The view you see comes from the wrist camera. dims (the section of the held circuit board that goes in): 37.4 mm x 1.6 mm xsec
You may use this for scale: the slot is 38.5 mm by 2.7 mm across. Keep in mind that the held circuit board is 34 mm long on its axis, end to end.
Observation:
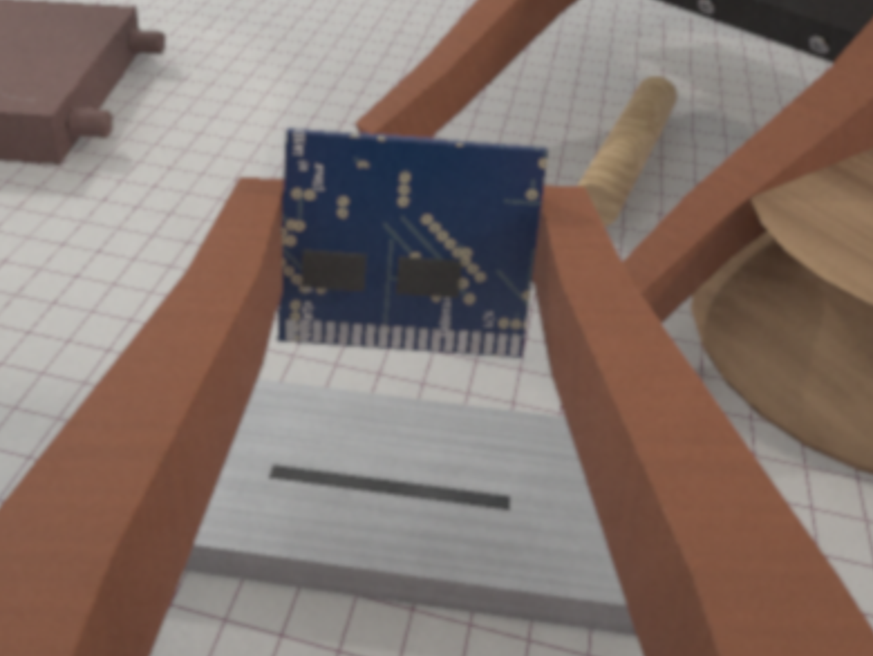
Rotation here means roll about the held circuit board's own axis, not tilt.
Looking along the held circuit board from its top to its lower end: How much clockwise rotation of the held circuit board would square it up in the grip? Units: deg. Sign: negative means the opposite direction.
1

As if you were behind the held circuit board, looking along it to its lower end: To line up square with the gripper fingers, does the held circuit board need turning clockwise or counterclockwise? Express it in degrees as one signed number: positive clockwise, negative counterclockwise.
1
